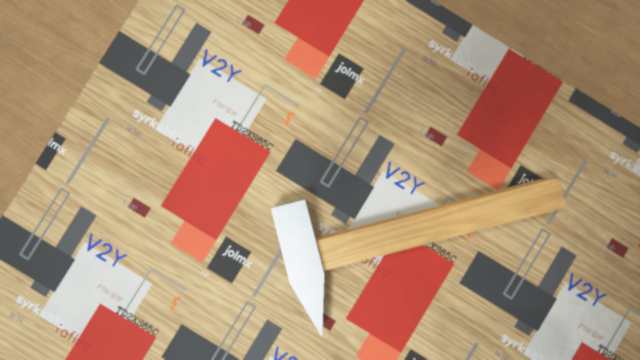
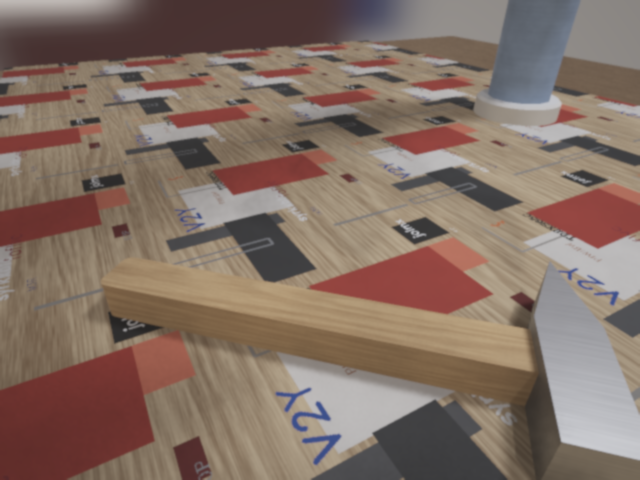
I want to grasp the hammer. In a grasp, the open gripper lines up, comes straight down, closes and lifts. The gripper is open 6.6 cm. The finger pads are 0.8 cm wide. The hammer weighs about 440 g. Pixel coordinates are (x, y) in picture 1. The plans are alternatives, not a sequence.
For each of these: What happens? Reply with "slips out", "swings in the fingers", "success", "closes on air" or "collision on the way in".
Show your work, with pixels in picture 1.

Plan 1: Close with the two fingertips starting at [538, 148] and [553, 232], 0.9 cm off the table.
Way in: clear.
The fingers overlap it by 1.0 cm from their tips.
Width at the pads: 2.2 cm
Once gripped, the pads press on it head-on.
Weight: about 440 g
Center of mass: [317, 250], 18.3 cm horizontally from the middle of where it's gripped
That's more twist than the pads can resist.
Answer: swings in the fingers

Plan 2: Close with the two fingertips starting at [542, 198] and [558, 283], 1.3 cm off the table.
Way in: a finger hits the hammer at [538, 192].
Answer: collision on the way in

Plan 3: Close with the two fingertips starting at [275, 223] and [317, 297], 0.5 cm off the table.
Way in: a finger hits the hammer at [278, 221].
Answer: collision on the way in

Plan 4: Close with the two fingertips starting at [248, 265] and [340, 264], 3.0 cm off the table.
Way in: clear.
Between the pads: nothing. They close 0.5 cm short of it.
Answer: closes on air

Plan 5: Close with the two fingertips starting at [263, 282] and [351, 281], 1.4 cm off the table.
Way in: clear.
The fingers overlap it by 1.1 cm from their tips.
Width at the pads: 2.4 cm
Once gripped, the pads press on it about 10° from head-on.
Weight: about 440 g
Center of mass: [317, 250], 2.5 cm horizontally from the middle of where it's gripped
The pads can hold that.
Answer: success

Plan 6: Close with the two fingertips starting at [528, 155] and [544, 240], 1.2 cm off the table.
Way in: clear.
The fingers overlap it by 0.7 cm from their tips.
Width at the pads: 2.3 cm
Once gripped, the pads press on it about 5° from head-on.
Weight: about 440 g
Center of mass: [317, 250], 17.3 cm horizontally from the middle of where it's gripped
That's more twist than the pads can resist.
Answer: swings in the fingers

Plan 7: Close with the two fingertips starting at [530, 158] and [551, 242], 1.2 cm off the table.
Way in: clear.
The fingers overlap it by 0.7 cm from their tips.
Width at the pads: 2.2 cm
Once gripped, the pads press on it head-on.
Weight: about 440 g
Center of mass: [317, 250], 17.6 cm horizontally from the middle of where it's gripped
That's more twist than the pads can resist.
Answer: swings in the fingers

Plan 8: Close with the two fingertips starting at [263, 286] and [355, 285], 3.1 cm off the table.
Way in: clear.
Between the pads: nothing. They close 0.5 cm short of it.
Answer: closes on air
